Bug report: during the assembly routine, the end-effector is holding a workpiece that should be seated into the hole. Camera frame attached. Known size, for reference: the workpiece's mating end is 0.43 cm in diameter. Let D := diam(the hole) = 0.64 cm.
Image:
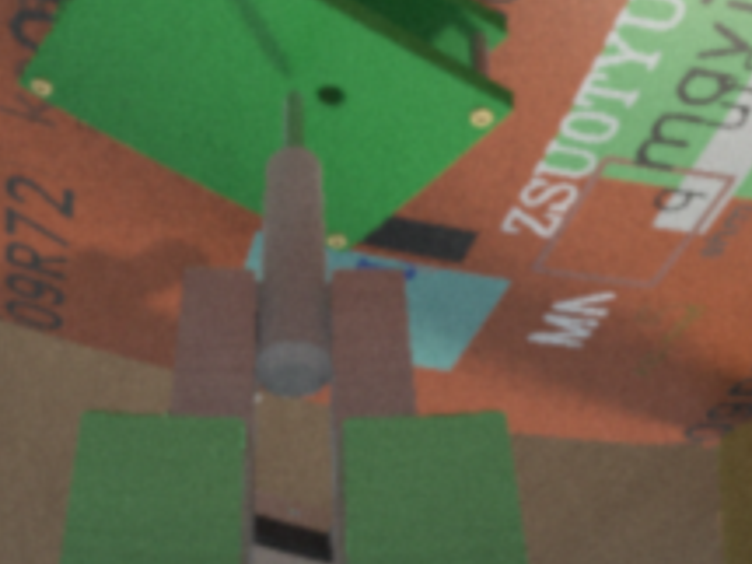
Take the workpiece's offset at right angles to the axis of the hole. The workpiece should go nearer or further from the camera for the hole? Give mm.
Further, 2.9 mm.
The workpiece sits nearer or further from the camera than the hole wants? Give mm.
Nearer, 2.9 mm.
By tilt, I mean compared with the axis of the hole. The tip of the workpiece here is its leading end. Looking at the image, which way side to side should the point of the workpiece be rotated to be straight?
Right
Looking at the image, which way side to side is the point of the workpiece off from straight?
Left
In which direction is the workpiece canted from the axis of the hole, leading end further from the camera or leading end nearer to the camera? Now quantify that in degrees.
21.7 degrees further
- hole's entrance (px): (330, 98)
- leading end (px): (293, 88)
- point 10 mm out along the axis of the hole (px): (325, 128)
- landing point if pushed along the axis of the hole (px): (294, 83)
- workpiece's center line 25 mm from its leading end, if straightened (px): (278, 168)
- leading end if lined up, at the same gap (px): (329, 102)
